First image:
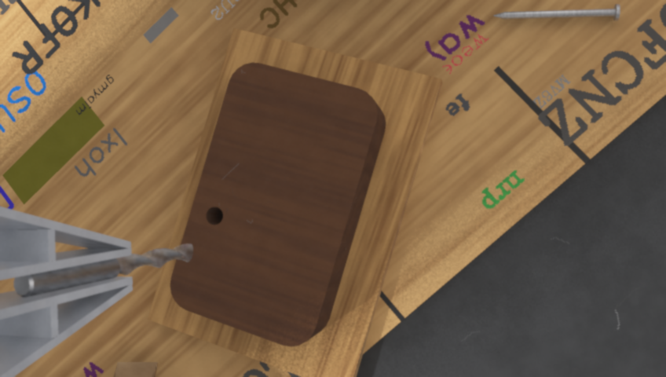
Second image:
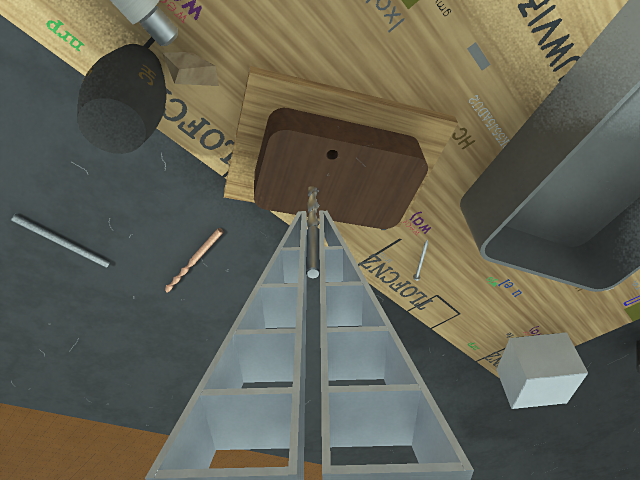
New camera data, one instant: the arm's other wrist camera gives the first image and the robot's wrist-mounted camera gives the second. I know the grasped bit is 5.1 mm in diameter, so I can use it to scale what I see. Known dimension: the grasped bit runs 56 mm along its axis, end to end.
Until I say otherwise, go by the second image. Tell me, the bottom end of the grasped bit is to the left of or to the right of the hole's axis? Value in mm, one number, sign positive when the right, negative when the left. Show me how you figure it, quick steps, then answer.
Leading end at [313, 188], hole at [332, 154]
Gap along the axis ≈ 21.9 mm
Pushed straight in, it lands at [310, 159]
Its miss has a component of 22.6 px to the left
Scale that way ≈ 2.12 px/mm
Offset = 22.6 / 2.12 = 10.7 mm
Final answer: -10.7
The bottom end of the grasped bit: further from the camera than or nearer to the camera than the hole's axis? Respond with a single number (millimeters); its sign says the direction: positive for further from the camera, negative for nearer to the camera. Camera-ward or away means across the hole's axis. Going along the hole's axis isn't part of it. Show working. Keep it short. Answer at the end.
The second image: leading end at [313, 188], hole at [332, 154]
The first image: leading end at [189, 252], hole at [214, 215]
Let g be the gap along the axis, d the offset away from the second image's camera, and s the offset to the right in the second image
s ≈ -10.7 mm
In the second image it looks 13.2 mm out along the axis: 0.59 g + 0.81 d + 0.03 s = 13.2
In the first image it looks 6.2 mm out along the axis: 0.39 g - 0.91 d + 0.15 s = 6.2
Solving: g = 21.8 mm, d = 0.8 mm
Final answer: 0.8
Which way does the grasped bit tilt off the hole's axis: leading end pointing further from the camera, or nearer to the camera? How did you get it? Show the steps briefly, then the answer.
Leading end at [313, 188]
50 mm back along its center line: [313, 261]
If it were straight, that would be at [323, 275]
The difference has a component of 13.6 px nearer to the camera
At about 1.82 px/mm, that's 13.6 / 1.82 = 7.5 mm
Its rear end leans asin(7.5 / 50) = 9° that way, so its leading end points further from the camera
Final answer: Further
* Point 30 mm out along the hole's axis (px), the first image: [169, 213]
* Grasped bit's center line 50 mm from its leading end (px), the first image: [48, 279]
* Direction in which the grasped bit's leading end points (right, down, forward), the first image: [0.35, -0.01, 0.94]
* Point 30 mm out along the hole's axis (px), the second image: [339, 195]
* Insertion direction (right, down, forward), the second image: [-0.09, -0.70, 0.71]
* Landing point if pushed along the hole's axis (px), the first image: [220, 249]
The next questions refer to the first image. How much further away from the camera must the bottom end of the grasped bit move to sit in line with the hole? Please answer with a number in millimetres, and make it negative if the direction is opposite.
1.9
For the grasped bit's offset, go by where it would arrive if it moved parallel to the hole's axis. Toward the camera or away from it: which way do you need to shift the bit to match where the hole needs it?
Away
